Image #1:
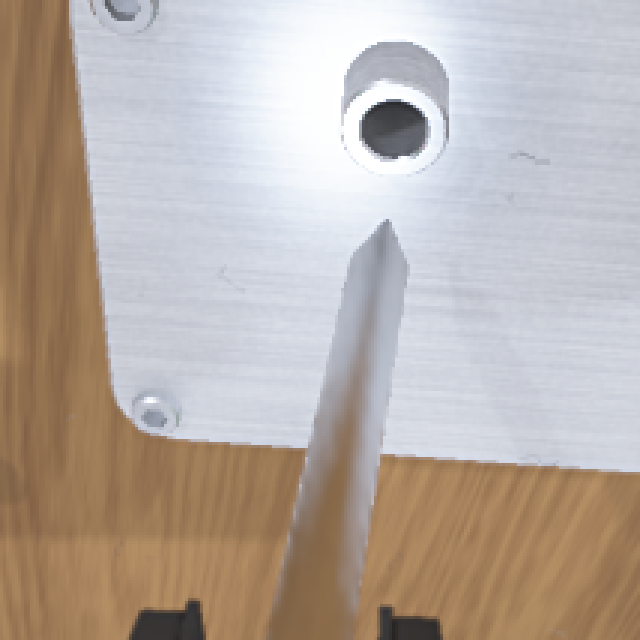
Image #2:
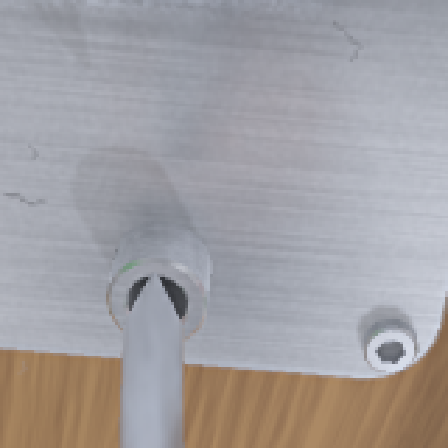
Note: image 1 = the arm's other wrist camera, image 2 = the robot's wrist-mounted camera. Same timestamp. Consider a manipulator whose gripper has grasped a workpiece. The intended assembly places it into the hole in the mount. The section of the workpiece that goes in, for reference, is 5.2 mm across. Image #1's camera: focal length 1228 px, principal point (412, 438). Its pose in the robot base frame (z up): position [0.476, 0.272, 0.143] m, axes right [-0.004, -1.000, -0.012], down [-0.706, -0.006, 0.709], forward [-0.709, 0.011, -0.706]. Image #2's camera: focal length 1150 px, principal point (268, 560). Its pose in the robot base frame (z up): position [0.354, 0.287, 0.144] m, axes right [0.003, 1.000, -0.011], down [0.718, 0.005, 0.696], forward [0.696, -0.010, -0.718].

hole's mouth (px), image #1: (393, 132)
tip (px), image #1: (386, 223)
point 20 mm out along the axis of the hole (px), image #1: (388, 266)
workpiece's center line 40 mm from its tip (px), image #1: (330, 524)
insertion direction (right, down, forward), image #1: [0.01, -0.71, 0.71]
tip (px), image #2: (154, 276)
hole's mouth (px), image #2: (156, 304)
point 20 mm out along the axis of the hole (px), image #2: (138, 427)
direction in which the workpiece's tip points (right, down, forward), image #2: [-0.05, -0.76, 0.65]
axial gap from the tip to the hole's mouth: 5.3 mm
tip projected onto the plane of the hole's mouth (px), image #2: (158, 247)
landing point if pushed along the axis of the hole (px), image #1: (388, 190)
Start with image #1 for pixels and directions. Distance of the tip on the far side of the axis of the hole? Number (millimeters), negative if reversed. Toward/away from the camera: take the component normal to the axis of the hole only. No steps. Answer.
6.3
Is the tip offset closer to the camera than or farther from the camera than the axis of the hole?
farther
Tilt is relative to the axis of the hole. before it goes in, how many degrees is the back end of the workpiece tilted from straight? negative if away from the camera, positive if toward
+5.3°
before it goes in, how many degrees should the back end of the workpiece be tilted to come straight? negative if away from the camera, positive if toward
-5.3°
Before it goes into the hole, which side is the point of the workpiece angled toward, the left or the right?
It's angled toward the right.
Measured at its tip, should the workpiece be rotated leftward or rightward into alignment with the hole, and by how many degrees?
Leftward, 4.1°
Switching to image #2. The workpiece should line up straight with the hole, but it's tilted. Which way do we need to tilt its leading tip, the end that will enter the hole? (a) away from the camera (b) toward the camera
a
